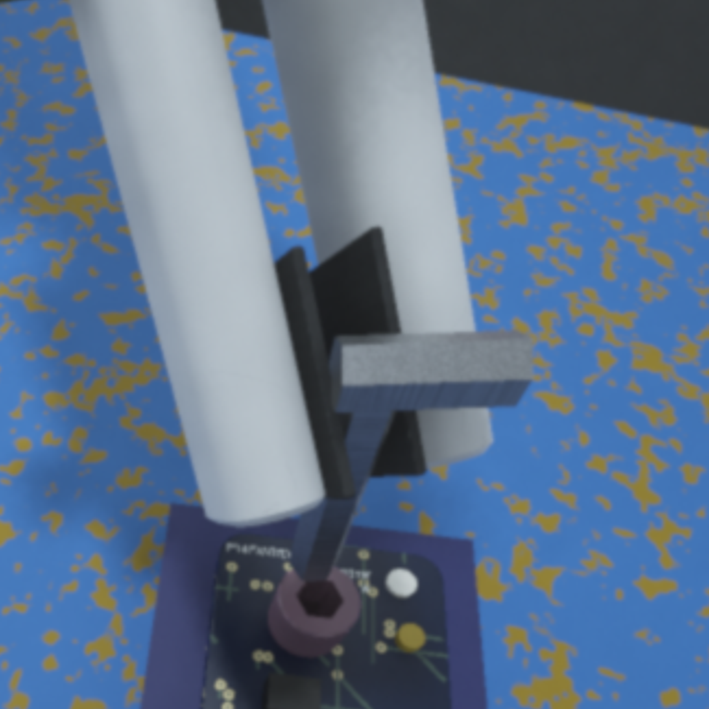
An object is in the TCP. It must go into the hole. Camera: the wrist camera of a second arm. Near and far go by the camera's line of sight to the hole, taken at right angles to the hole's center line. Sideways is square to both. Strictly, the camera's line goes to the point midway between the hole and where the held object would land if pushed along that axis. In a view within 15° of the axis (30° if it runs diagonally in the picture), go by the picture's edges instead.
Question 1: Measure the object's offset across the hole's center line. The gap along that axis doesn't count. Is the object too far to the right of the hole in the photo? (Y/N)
N

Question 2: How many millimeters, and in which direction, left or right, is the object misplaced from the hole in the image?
4.1 mm, left

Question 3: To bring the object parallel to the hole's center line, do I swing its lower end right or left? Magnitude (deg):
4° left

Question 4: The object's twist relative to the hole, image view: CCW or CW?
CCW

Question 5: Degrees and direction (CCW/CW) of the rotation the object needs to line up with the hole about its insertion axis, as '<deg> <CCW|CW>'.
7 CW

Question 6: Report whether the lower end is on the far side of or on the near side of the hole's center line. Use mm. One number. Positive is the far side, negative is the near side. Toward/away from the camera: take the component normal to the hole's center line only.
0.6

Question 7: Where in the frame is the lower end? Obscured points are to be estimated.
(311, 563)

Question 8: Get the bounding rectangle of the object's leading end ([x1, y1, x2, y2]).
[292, 548, 331, 579]

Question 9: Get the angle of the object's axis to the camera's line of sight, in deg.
30

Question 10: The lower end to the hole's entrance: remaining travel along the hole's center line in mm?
8.6 mm

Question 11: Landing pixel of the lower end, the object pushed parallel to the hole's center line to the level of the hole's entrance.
(301, 585)

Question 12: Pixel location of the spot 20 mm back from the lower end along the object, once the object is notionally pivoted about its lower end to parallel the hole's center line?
(343, 500)

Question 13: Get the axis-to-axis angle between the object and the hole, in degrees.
5
